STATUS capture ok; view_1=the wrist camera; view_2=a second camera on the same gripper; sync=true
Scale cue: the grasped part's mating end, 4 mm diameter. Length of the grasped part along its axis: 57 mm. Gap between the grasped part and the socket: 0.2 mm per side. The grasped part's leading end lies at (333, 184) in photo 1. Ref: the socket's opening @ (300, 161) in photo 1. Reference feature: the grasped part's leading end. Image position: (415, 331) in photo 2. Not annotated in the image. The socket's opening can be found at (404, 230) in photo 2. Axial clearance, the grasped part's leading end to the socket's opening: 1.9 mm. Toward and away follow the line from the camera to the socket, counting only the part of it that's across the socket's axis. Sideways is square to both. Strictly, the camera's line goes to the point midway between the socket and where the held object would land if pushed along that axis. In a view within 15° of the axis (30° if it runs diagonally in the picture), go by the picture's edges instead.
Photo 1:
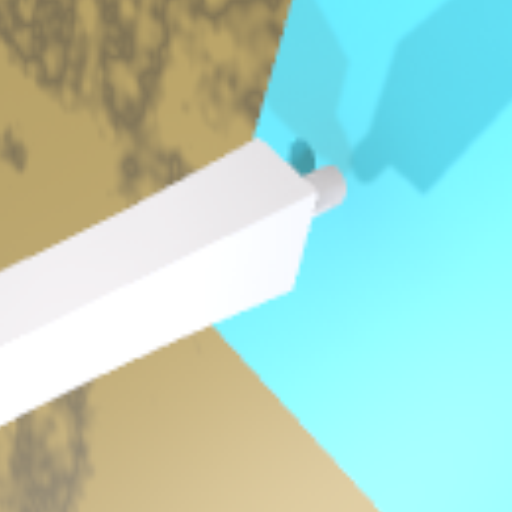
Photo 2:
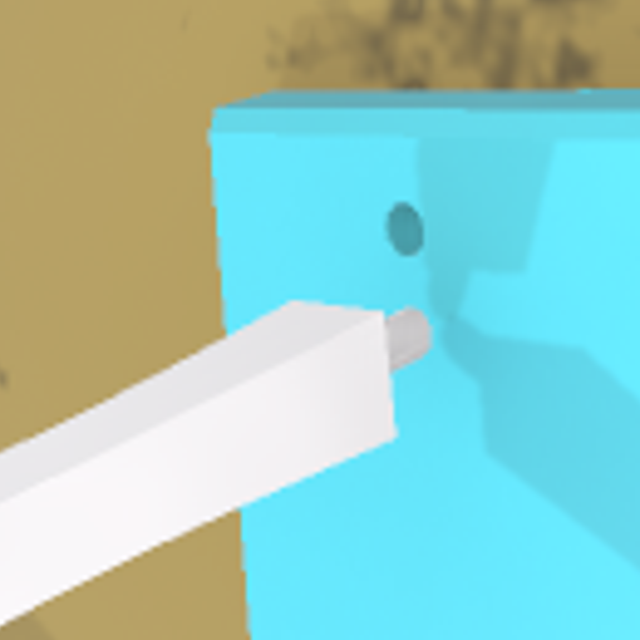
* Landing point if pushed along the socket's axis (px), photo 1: (350, 177)
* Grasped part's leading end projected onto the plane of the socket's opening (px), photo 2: (435, 322)
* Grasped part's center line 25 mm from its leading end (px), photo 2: (68, 502)
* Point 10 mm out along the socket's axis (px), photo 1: (205, 200)
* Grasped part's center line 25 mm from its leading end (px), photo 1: (56, 320)
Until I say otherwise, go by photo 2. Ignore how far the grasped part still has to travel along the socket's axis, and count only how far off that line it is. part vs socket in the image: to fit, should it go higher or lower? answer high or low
high
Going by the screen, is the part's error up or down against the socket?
The error is down on the screen.
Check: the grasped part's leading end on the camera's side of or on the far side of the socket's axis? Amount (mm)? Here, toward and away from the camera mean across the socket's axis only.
Camera's side, 0.3 mm
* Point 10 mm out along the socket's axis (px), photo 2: (288, 278)
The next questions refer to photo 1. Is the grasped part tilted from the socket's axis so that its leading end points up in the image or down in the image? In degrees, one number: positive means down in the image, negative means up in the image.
-2
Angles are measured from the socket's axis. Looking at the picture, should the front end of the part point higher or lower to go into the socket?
lower
